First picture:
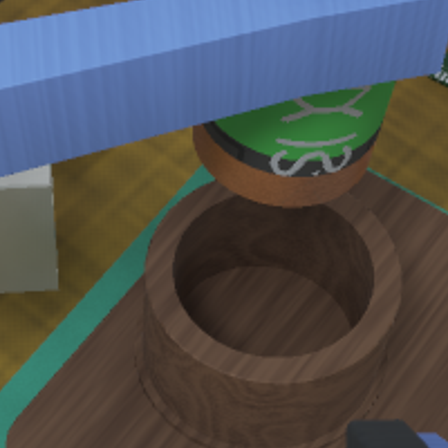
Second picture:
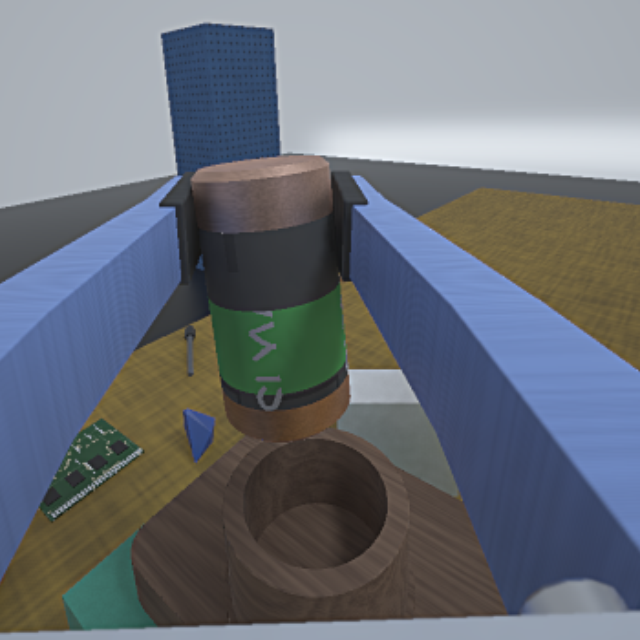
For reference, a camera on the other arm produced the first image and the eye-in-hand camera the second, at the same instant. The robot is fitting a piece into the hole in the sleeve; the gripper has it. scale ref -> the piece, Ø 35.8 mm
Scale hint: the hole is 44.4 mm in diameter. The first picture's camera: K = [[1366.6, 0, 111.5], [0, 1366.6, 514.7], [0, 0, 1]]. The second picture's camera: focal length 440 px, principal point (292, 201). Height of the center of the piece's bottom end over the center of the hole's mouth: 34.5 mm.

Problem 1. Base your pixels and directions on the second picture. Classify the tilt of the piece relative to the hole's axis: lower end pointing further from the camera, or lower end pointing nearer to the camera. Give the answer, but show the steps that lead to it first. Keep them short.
If it were straight, the piece would be seen about 51° from end-on
It's seen about 56° from end-on
Its tail end leans 56 - 51 = 5° further from the camera, so its lower end points nearer to the camera
Final answer: Nearer
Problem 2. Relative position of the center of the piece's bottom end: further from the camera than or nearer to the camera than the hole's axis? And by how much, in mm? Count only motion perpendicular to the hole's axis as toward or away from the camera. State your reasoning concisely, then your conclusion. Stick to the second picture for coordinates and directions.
The second picture: lower end at (288, 402), hole at (314, 493)
The first picture: lower end at (280, 144), hole at (273, 271)
Let g be the gap along the axis, d the offset away from the second picture's camera, and s the offset to the right in the second picture
s ≈ -6.2 mm
In the second picture it looks 21.9 mm out along the axis: 0.67 g + 0.74 d + 0.02 s = 21.9
In the first picture it looks -3.0 mm across the axis (right is positive): 0.97 d + 0.26 s = -3.0
Solving: g = 34.5 mm, d = -1.4 mm
Final answer: Nearer, 1.4 mm
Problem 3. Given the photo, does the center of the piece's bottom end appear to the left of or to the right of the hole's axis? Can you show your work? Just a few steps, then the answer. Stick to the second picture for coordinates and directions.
Lower end at (288, 402), hole at (314, 493)
Gap along the axis ≈ 34.5 mm
Pushed straight in, it lands at (294, 499)
Its miss has a component of 20.2 px to the left
Scale that way ≈ 3.26 px/mm
Offset = 20.2 / 3.26 = 6.2 mm
Final answer: Left
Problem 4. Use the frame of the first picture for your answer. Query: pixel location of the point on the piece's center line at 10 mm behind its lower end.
(289, 107)
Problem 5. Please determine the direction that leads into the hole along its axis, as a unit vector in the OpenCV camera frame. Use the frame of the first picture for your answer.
[0.00, 0.43, 0.90]
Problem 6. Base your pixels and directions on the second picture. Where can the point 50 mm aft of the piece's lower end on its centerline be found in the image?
(268, 233)
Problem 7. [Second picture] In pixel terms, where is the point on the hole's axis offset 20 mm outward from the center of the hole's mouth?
(311, 439)
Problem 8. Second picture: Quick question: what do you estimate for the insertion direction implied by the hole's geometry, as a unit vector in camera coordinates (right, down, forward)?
[0.05, 0.97, 0.24]
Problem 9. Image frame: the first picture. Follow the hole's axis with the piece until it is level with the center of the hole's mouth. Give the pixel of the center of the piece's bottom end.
(263, 249)
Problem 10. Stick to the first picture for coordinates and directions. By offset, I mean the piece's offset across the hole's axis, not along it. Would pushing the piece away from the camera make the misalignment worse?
Yes
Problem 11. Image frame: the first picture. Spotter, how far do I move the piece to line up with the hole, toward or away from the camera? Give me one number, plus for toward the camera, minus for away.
+5.6 mm
